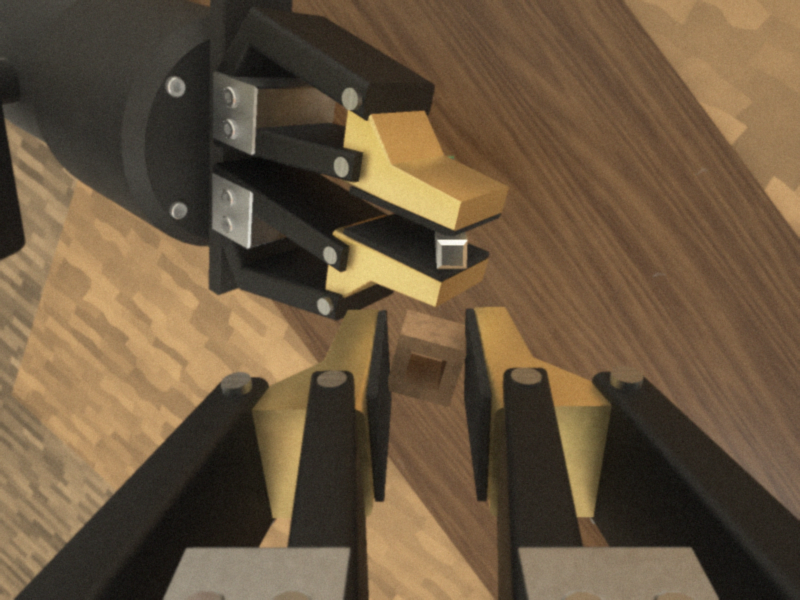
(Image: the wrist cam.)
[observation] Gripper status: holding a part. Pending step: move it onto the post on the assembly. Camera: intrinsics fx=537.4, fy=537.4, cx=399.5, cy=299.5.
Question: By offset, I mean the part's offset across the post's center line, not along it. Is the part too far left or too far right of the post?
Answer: left

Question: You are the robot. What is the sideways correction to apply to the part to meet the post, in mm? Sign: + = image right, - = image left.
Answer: +6 mm

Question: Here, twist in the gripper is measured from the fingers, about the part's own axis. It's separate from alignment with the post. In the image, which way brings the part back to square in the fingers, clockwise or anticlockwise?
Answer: anticlockwise

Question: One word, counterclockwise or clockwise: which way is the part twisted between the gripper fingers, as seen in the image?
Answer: clockwise

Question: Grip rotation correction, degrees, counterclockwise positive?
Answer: +15.1°

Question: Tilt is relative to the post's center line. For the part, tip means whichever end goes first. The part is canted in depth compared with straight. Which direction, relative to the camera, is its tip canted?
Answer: Toward the camera

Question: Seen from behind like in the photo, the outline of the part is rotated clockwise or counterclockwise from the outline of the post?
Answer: clockwise

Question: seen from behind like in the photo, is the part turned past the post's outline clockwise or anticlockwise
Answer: clockwise

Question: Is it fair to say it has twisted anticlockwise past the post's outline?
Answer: No

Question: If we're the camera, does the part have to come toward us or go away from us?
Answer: toward us

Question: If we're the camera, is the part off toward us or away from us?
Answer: away from us

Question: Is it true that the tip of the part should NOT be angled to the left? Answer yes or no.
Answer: no
